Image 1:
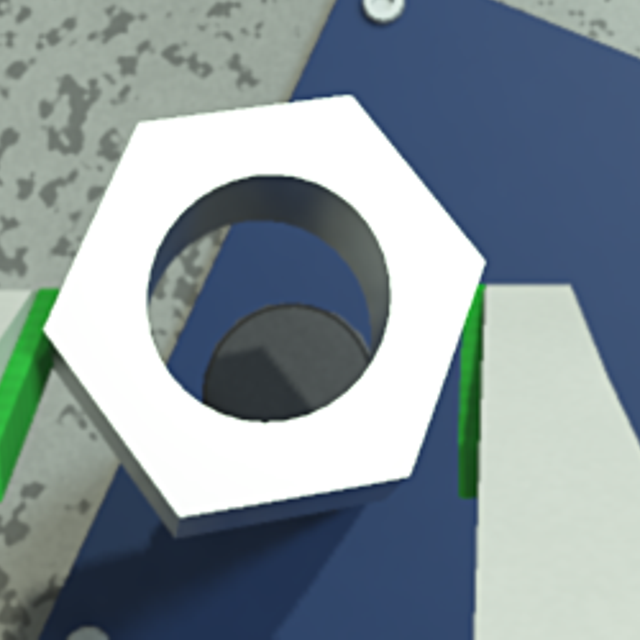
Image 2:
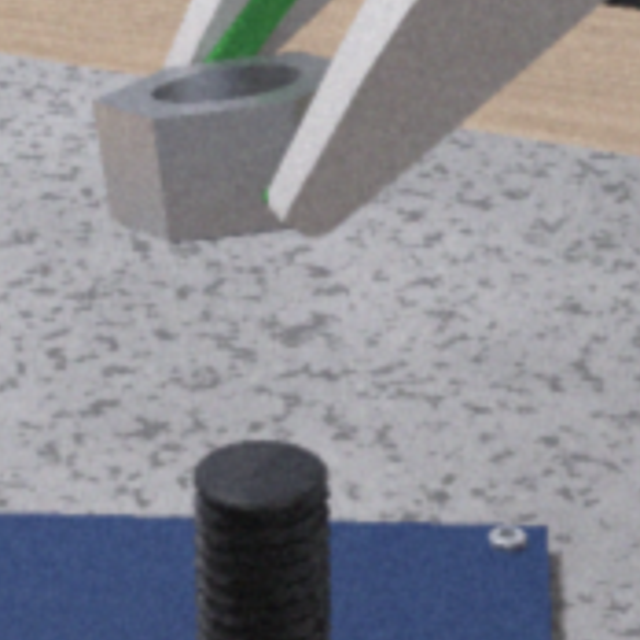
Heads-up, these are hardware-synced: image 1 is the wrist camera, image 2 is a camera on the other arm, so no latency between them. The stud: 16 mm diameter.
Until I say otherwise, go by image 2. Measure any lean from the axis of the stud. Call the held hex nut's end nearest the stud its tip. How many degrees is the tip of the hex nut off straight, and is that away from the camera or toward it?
8°, toward the camera
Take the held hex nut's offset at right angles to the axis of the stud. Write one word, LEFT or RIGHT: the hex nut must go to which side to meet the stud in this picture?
RIGHT
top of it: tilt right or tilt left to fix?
right
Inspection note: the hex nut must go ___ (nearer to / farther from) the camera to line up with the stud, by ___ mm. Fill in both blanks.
Nearer to, 1 mm
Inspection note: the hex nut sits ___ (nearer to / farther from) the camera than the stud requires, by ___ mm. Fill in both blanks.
Farther from, 1 mm
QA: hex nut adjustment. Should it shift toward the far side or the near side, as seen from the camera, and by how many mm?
Near side, 1 mm
